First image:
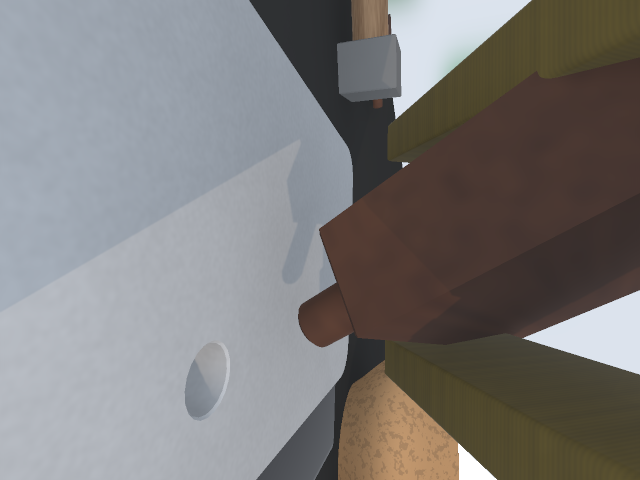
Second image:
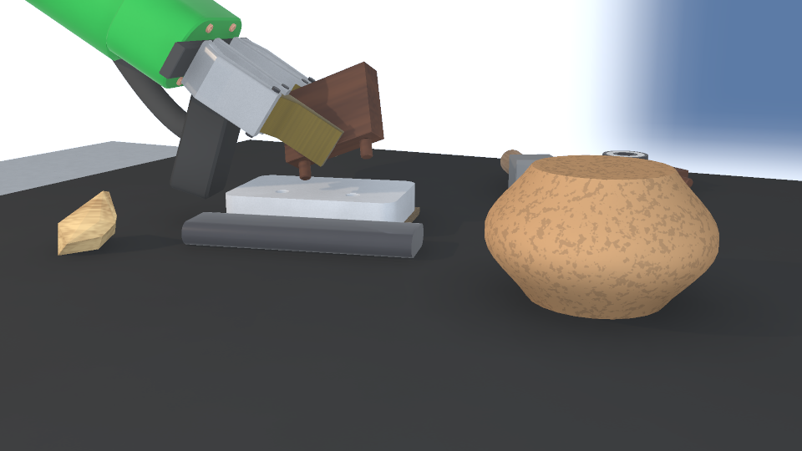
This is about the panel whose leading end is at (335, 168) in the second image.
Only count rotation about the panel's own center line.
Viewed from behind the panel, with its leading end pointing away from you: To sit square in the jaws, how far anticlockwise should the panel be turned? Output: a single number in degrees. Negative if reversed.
+15
